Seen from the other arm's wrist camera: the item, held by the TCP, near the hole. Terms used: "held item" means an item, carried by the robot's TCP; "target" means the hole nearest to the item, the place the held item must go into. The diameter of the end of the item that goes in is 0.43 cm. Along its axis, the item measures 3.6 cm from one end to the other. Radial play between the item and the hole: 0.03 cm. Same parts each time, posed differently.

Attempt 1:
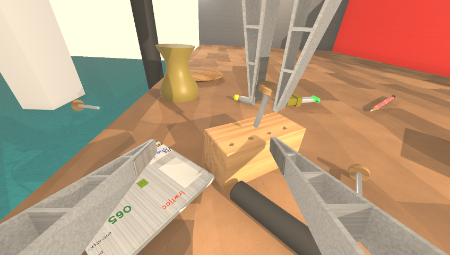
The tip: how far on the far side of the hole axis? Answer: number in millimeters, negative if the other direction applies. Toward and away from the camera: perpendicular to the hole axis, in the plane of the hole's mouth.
6.1

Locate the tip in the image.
x=255, y=127

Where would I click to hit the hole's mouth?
x=250, y=138

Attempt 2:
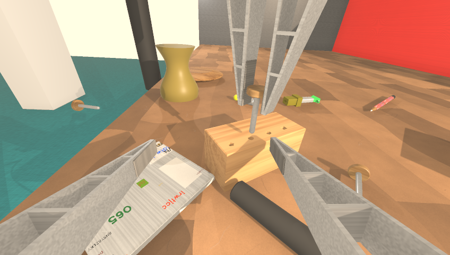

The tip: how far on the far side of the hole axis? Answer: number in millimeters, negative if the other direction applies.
0.0

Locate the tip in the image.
x=251, y=133

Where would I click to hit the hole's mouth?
x=250, y=138

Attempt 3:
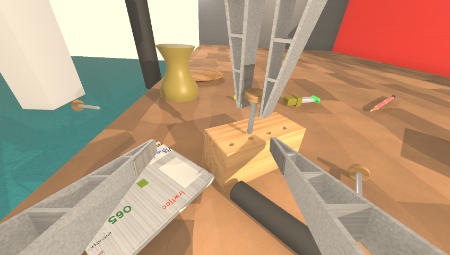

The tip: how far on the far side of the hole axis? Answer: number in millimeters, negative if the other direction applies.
3.6

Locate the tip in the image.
x=249, y=133

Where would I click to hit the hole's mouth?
x=250, y=138

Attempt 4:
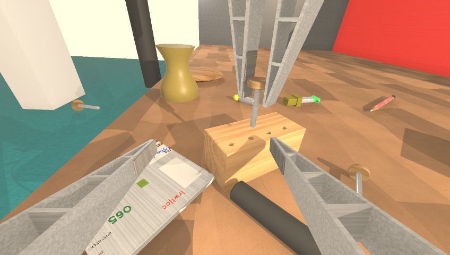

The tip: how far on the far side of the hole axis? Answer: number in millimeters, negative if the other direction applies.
-0.2

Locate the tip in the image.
x=252, y=126

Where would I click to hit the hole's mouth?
x=250, y=138
